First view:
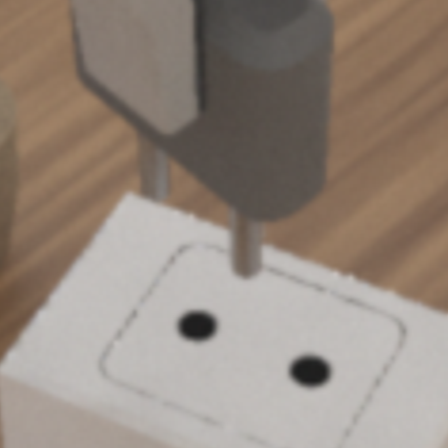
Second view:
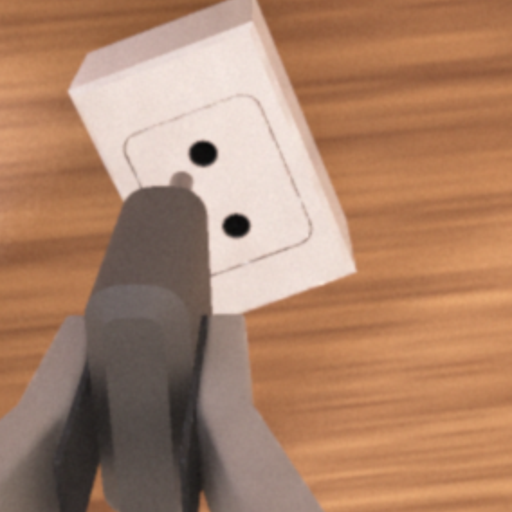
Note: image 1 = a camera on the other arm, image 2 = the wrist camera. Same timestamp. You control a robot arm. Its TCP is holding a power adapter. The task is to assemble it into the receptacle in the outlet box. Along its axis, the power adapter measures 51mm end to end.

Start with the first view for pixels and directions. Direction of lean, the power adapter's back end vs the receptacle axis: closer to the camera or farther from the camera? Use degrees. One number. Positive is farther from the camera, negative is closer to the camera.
-3
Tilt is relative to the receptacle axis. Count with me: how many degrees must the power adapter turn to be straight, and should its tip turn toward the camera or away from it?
3 degrees, toward the camera.
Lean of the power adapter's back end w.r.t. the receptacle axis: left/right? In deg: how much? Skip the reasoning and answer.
1° left
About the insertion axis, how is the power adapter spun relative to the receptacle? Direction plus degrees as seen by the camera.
CW 20°
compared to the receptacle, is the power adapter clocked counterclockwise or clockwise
clockwise
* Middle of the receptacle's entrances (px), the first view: (253, 348)
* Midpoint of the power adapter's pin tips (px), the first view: (200, 230)
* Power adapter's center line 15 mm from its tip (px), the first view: (198, 156)
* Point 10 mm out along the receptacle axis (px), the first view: (255, 303)
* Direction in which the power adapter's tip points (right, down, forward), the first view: [0.05, 0.53, 0.85]
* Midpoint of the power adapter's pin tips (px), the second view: (184, 224)
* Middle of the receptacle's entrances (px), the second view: (220, 190)
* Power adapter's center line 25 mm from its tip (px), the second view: (167, 306)
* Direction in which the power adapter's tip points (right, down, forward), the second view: [-0.01, -0.34, 0.94]
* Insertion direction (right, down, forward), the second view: [-0.06, -0.32, 0.94]
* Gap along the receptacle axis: 2.46 cm
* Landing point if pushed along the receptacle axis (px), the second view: (192, 167)
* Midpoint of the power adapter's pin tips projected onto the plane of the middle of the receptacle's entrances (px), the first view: (199, 345)
